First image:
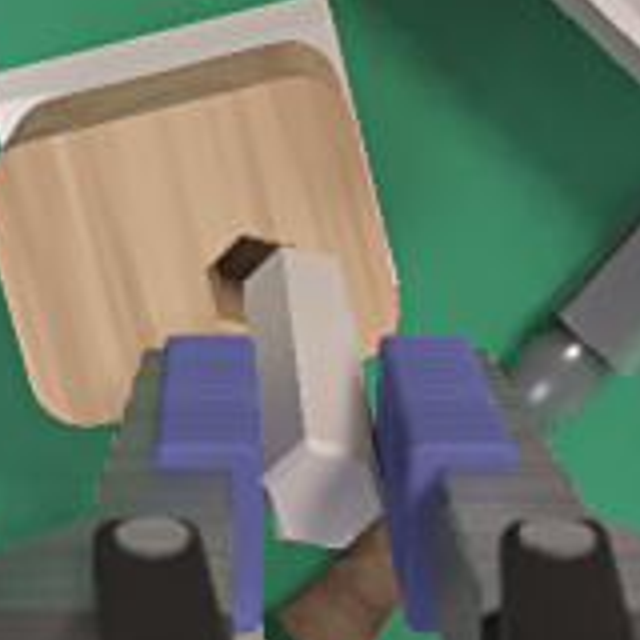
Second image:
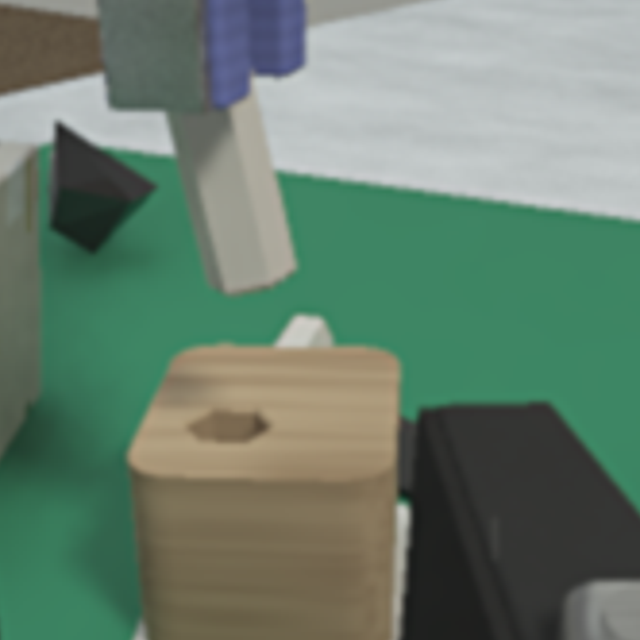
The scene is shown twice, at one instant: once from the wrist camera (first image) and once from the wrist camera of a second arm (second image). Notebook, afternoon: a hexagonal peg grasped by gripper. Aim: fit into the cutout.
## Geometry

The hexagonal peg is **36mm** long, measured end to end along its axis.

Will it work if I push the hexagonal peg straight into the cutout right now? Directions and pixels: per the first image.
Not yet. Swing the hexagonal peg's rear end 11° toward the camera, pivoting on its tip. Roll it 2° clockwise, as seen from its rear end. Shift the hexagonal peg 4 mm left and 6 mm away from the camera. Then guide it straight in.
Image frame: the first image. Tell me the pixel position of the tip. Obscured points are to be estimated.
(296, 290)
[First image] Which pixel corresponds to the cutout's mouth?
(255, 285)
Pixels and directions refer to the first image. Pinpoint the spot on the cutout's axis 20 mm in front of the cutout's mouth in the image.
(258, 340)
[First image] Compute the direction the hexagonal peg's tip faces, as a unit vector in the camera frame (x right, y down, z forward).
[-0.03, -0.34, 0.94]
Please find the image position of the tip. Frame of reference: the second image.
(253, 282)
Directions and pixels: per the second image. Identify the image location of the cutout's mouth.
(228, 423)
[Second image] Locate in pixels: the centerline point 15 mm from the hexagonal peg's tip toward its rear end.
(225, 165)
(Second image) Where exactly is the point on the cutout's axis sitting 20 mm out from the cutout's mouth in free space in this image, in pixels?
(221, 285)
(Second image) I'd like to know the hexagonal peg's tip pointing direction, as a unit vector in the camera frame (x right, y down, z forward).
[0.24, 0.90, 0.36]
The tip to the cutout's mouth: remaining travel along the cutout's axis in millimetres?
22 mm
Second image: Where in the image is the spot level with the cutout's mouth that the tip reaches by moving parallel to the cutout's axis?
(259, 441)
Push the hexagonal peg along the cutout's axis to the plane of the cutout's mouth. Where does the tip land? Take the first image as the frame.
(288, 234)
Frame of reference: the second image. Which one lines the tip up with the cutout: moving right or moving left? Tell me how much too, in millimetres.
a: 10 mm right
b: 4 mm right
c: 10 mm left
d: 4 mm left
d
